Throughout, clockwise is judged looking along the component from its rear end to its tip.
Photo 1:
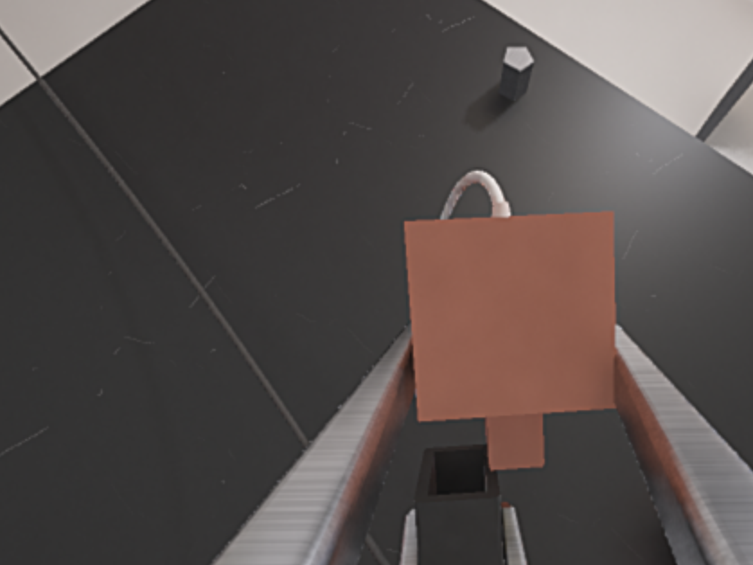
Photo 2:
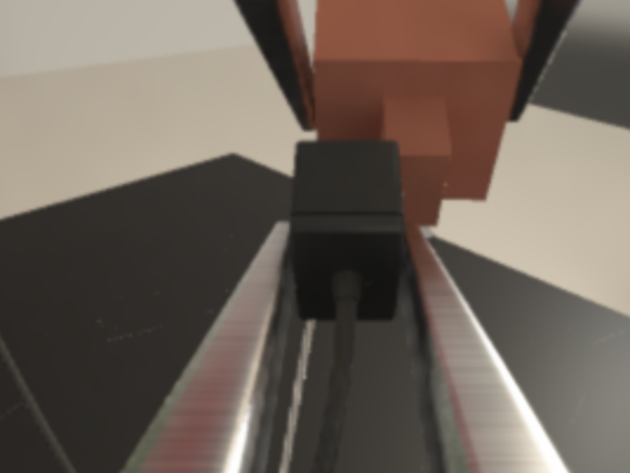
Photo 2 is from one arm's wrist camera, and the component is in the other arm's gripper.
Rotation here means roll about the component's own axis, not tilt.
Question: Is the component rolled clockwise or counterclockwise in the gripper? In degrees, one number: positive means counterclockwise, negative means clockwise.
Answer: 5
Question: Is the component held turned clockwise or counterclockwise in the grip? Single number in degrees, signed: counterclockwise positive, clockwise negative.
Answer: 5
